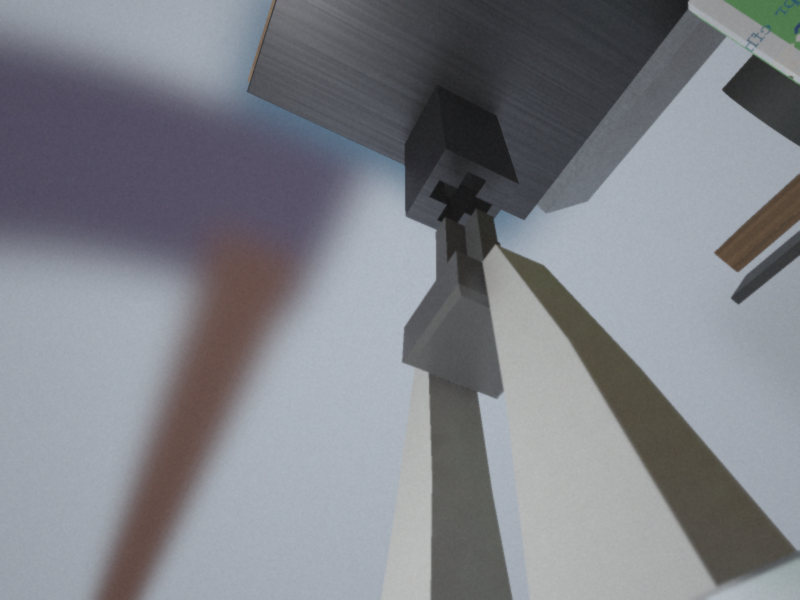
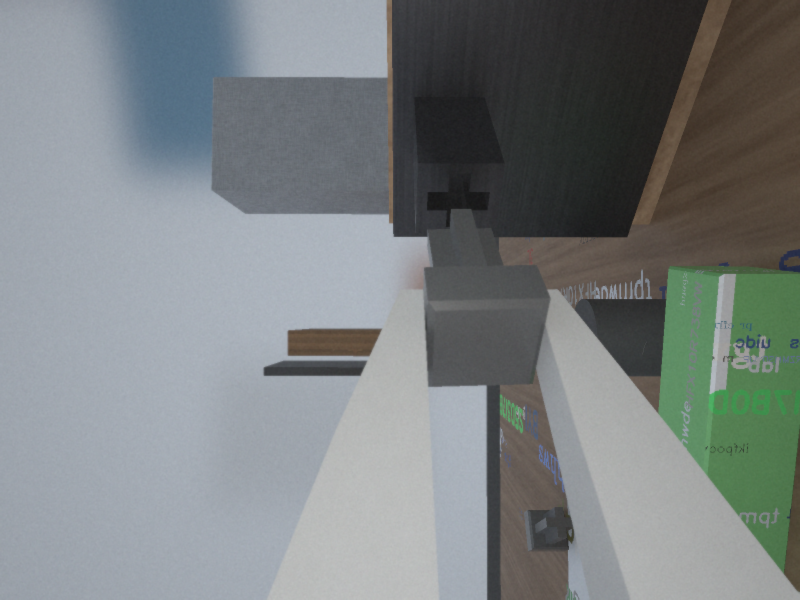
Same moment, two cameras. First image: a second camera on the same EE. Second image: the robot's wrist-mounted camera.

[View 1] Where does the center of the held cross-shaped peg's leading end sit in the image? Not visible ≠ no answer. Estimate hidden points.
[468, 237]

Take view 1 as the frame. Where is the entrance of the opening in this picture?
[461, 200]

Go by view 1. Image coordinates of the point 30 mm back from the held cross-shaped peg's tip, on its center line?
[478, 338]

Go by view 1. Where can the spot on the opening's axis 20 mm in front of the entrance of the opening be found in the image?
[470, 257]

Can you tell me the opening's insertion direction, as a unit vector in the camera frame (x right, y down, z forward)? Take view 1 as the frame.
[0.00, -0.66, 0.75]

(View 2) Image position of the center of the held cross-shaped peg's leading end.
[458, 237]

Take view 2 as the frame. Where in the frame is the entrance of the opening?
[458, 201]

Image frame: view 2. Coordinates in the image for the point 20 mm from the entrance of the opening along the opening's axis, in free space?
[466, 257]

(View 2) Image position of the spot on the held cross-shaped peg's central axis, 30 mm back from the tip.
[482, 337]

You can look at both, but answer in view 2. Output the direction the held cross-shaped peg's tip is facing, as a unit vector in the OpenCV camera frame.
[-0.03, -0.61, 0.79]

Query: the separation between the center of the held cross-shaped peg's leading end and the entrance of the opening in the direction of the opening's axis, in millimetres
12 mm

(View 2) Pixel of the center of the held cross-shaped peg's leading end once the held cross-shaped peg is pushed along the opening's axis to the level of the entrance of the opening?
[454, 204]

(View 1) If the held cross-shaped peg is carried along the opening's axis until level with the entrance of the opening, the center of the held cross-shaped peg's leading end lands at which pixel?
[462, 205]

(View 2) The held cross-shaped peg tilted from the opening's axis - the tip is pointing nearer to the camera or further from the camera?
further

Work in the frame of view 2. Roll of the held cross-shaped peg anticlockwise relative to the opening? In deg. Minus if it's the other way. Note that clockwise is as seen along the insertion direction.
0

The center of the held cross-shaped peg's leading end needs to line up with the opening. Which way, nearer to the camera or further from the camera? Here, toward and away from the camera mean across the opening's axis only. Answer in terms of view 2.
nearer

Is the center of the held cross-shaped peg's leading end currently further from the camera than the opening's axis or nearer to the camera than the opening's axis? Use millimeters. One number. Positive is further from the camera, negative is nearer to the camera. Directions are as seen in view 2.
1

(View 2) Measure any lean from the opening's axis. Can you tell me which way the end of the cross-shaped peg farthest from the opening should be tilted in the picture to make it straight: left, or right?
Left

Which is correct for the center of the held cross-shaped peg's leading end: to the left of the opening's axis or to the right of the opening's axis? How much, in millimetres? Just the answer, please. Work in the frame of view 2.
left, 1 mm

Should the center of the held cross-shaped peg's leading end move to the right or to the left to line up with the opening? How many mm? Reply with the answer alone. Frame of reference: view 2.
right, 1 mm

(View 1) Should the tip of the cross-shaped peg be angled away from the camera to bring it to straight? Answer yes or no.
no

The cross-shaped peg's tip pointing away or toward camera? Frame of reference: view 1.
away

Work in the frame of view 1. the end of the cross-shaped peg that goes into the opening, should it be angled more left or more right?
left

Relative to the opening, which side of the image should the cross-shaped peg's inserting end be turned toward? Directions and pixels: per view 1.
Left
